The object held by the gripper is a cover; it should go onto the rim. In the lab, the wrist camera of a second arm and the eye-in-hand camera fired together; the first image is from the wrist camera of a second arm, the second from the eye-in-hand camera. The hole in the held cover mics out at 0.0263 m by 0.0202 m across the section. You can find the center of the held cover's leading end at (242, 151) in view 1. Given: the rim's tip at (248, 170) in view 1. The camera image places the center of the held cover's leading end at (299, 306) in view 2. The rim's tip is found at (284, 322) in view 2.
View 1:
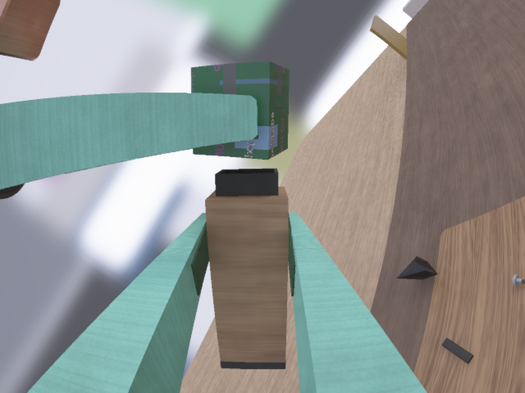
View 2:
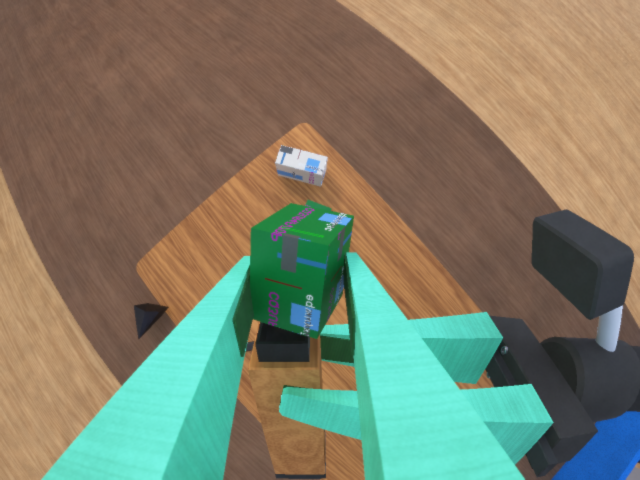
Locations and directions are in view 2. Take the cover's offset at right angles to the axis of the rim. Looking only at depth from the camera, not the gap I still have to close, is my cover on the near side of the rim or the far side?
It's on the near side.

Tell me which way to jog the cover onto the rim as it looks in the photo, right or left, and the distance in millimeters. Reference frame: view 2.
Left, 6 millimeters

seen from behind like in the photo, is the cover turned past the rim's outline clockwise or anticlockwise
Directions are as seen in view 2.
clockwise

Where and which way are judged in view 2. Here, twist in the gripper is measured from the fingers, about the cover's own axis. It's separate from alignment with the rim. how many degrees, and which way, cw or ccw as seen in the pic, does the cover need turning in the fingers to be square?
19.0° ccw

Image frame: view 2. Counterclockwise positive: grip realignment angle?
+19.0°

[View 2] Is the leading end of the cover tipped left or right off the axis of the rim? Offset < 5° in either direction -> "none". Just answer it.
Left

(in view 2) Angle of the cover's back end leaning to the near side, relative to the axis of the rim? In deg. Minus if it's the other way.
-0.6
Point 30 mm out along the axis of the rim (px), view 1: (246, 100)
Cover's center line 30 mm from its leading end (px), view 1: (242, 75)
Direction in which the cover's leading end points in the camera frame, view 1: [-0.01, 0.95, 0.33]
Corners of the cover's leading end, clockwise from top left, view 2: (285, 280), (342, 295), (317, 339), (249, 318)
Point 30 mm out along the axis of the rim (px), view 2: (276, 253)
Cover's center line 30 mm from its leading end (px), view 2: (306, 230)
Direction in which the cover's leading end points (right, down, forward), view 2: [-0.10, 0.92, 0.38]
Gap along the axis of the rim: 9 mm
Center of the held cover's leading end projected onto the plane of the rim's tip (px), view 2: (300, 325)
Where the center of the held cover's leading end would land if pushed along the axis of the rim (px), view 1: (242, 172)

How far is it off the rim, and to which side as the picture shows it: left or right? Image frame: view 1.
2 mm to the left

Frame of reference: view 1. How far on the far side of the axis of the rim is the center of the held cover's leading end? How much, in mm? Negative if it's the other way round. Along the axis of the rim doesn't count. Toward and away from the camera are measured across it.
-6

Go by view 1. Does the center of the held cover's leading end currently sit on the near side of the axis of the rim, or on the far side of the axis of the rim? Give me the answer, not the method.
Near side
